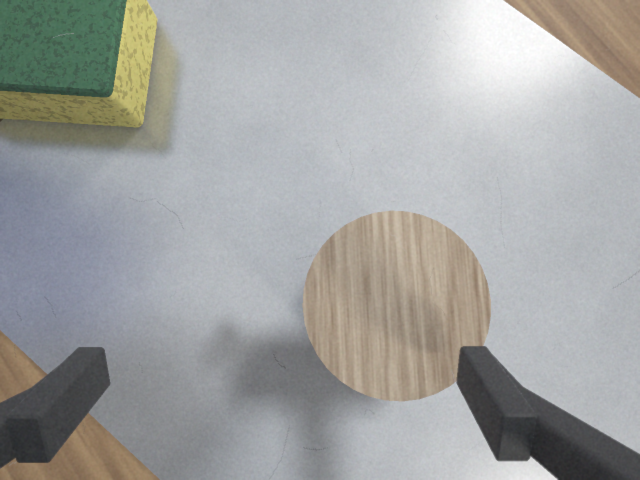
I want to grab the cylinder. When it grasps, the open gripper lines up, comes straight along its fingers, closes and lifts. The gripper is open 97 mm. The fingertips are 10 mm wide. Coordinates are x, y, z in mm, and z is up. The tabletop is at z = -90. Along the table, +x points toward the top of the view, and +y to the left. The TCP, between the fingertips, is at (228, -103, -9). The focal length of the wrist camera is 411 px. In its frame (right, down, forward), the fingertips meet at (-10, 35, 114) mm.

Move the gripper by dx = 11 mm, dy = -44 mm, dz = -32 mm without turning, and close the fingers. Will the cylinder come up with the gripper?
Yes

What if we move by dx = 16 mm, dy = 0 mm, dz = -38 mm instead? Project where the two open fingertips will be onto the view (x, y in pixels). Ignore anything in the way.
(163, 304) and (421, 304)

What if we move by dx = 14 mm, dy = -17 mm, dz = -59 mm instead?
(220, 309) and (448, 308)
